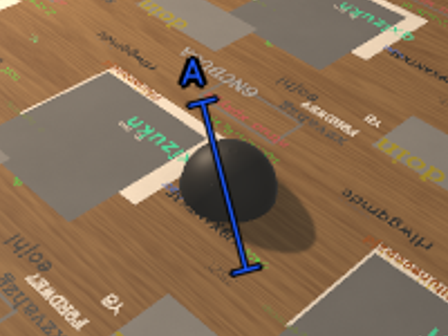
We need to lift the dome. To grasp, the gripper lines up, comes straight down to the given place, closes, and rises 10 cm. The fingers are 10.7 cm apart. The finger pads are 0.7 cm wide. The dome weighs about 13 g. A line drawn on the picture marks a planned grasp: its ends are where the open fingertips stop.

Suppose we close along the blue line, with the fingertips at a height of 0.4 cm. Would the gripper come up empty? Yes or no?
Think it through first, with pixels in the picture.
Open fingertips: (202, 102) and (246, 269)
Way in: clear.
The fingers overlap it by 1.7 cm from their tips.
Width at the pads: 4.1 cm
Once gripped, the pads press on it about 15° from head-on.
Weight: about 13 g
Center of mass: (229, 174), 0.3 cm horizontally from the middle of where it's gripped
The pads can hold that.
Answer: No
